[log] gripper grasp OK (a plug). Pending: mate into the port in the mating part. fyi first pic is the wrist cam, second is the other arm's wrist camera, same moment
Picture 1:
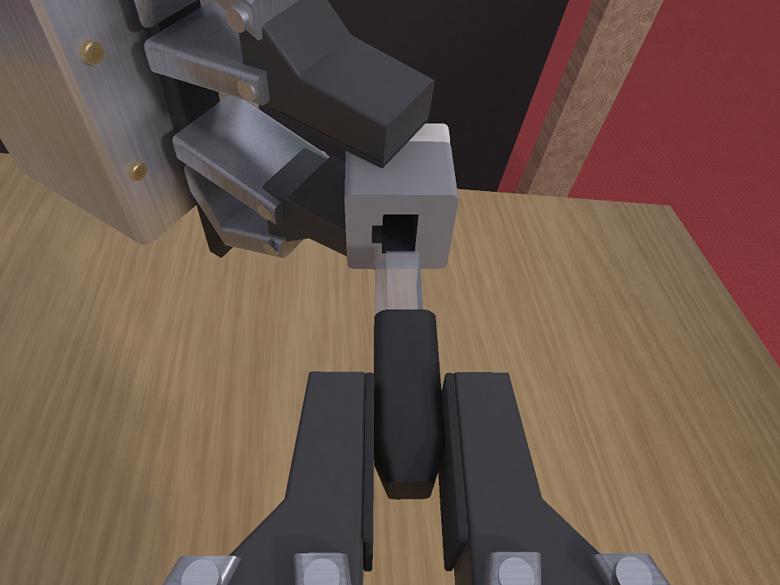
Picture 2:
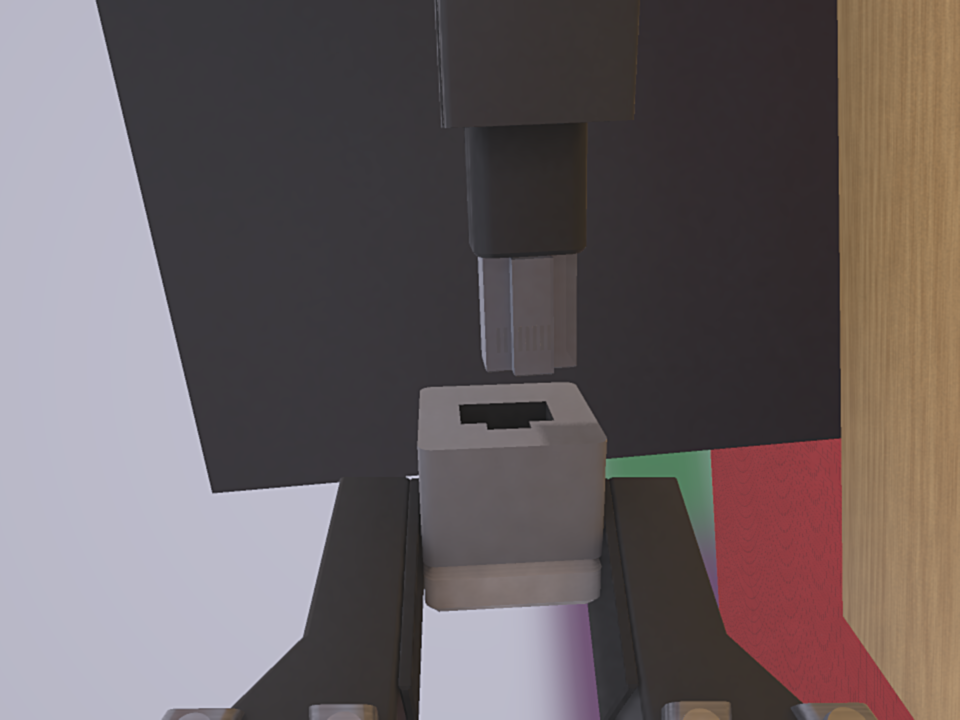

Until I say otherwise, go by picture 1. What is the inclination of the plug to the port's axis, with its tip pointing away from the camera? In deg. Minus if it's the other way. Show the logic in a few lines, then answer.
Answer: Tip at (402,269)
30 mm back along its center line: (406,399)
If it were straight, that would be at (408,401)
The difference has a component of 1.8 px towards the camera
At about 2.47 px/mm, that's 1.8 / 2.47 = 0.7 mm
Its back end leans asin(0.7 / 30) = 1° that way, so its tip points away from the camera
Final answer: 1
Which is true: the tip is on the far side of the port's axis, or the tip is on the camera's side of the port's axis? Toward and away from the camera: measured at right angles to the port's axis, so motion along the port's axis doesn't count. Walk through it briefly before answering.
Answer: Picture 1: tip at (402,269), port at (399,234)
Picture 2: tip at (527,362), port at (505,412)
Let g be the gap along the axis, d the offset away from picture 1's camera, and s the offset to the right in picture 1
s ≈ 0.2 mm
In picture 1 it looks 7.2 mm out along the axis: 0.74 g + 0.67 d = 7.2
In picture 2 it looks 3.1 mm across the axis (right is positive): 0.98 d - 0.18 s = 3.1
Solving: g = 6.8 mm, d = 3.2 mm
Final answer: Far side
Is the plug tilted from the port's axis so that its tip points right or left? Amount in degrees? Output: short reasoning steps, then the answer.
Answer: Tip at (402,269)
30 mm back along its center line: (406,399)
If it were straight, that would be at (408,401)
The difference has a component of 2.2 px left
At about 5.65 px/mm, that's 2.2 / 5.65 = 0.4 mm
Its back end leans asin(0.4 / 30) = 1° that way, so its tip points right
Final answer: Right, 1°
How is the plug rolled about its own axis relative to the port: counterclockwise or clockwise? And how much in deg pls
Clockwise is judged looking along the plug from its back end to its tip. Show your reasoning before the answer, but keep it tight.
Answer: Across its tip, its midline runs from (380,269) to (423,269)
Matched to the port, that would run from (380,268) to (423,269)
So it's rolled about 1° counterclockwise
Final answer: Counterclockwise, 1°
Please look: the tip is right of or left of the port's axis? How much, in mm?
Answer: Right, 0.2 mm
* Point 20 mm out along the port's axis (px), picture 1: (403,313)
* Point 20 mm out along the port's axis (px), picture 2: (504,264)
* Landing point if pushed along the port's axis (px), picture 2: (527,410)
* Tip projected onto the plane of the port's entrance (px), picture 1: (400,244)
